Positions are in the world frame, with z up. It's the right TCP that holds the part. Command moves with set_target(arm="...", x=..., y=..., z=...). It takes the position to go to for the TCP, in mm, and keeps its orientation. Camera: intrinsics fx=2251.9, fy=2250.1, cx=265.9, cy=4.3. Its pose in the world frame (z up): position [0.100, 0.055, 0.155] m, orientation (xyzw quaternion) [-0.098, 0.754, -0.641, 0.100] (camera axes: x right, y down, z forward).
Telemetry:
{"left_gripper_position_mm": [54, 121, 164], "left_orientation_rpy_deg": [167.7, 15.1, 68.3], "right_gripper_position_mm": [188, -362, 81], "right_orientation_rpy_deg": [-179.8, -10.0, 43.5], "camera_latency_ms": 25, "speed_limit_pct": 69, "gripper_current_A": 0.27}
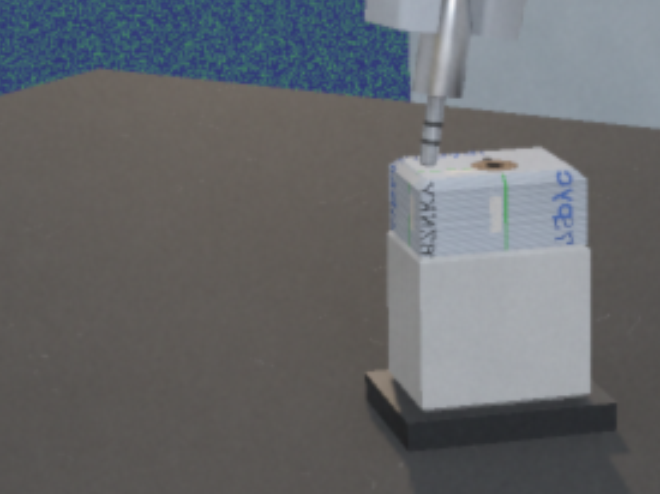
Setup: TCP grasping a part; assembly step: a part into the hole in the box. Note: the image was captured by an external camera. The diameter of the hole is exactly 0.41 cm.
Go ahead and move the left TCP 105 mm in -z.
set_target(arm="left", x=54, y=121, z=59)
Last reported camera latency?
25 ms
